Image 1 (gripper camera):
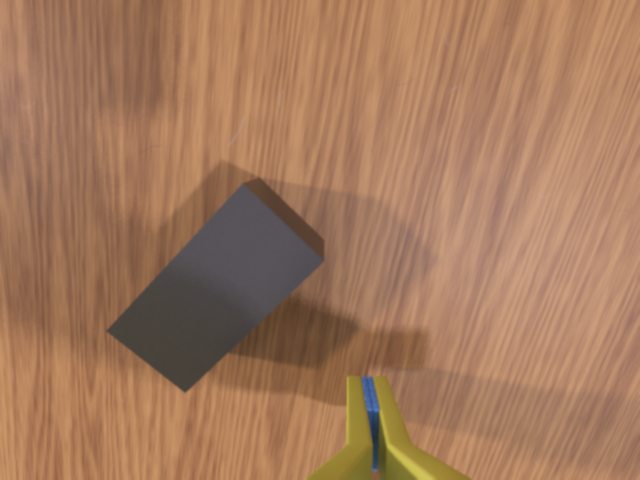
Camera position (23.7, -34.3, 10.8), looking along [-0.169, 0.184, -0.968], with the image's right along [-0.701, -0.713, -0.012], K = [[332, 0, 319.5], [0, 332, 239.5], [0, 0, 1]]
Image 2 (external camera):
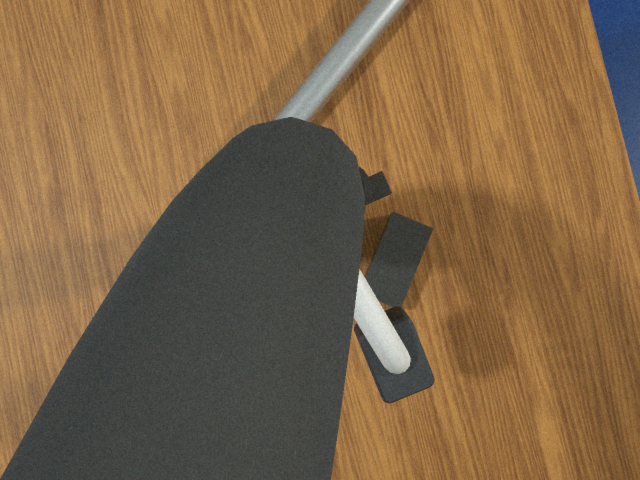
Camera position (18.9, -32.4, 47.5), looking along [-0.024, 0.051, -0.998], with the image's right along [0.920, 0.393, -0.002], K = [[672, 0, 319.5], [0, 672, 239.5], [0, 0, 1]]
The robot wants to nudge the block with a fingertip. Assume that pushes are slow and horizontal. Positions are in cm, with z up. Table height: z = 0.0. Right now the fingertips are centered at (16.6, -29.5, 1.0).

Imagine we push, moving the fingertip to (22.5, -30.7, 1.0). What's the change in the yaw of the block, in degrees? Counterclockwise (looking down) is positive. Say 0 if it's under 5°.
32
